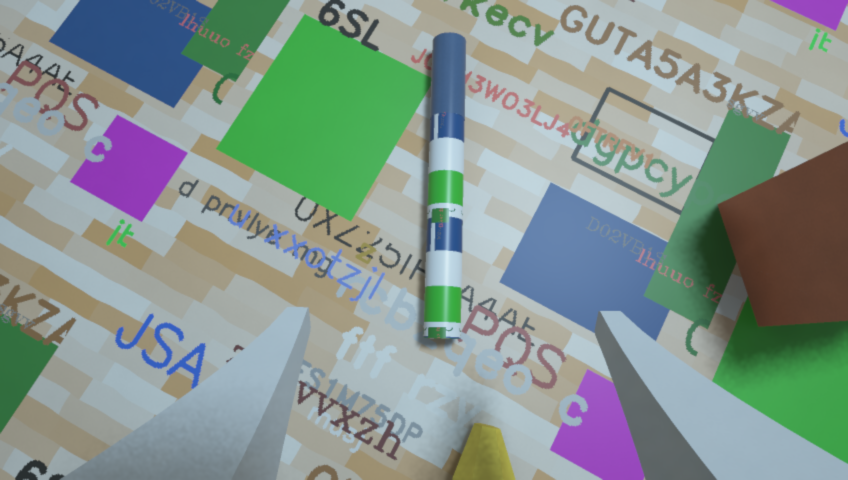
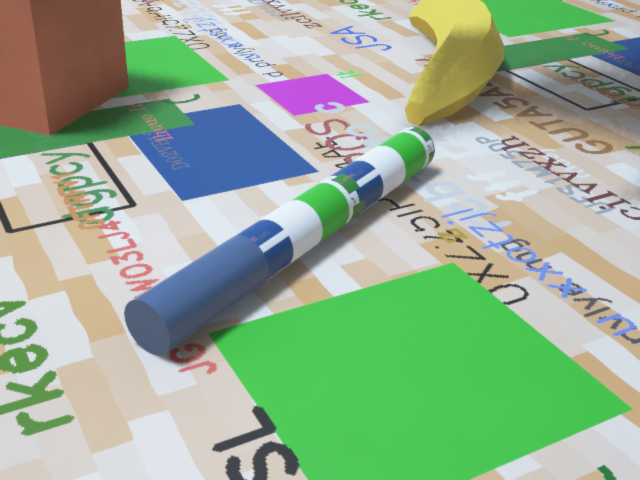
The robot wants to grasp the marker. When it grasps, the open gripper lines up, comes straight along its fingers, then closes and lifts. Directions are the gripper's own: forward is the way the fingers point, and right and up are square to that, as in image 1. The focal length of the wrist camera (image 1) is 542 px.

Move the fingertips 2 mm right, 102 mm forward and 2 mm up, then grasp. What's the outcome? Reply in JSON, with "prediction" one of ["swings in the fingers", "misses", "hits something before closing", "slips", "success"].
{"prediction": "slips"}

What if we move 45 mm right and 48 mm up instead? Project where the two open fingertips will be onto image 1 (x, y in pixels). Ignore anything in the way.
(486, 152) and (822, 157)

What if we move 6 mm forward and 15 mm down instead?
(317, 344) and (582, 347)

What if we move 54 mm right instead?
(506, 319) and (790, 323)

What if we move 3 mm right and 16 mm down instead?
(323, 363) and (596, 366)
